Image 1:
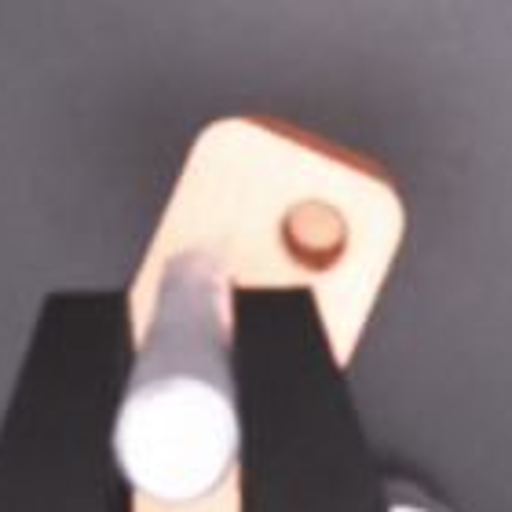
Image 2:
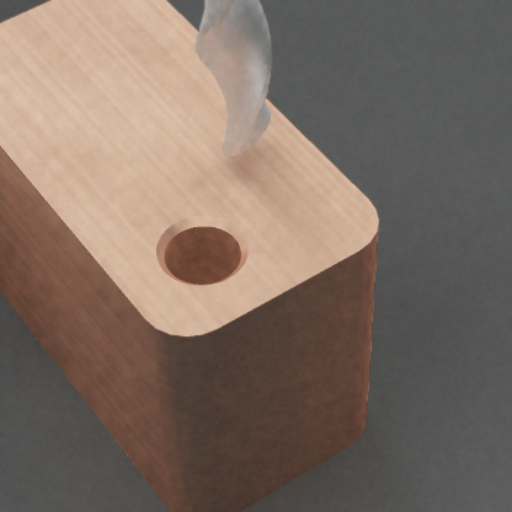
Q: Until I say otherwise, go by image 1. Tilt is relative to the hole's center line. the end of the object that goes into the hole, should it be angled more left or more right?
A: right
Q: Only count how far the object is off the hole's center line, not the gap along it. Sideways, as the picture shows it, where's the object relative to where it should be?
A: Too far left
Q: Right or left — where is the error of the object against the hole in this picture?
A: Left
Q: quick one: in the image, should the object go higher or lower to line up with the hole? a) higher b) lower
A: a
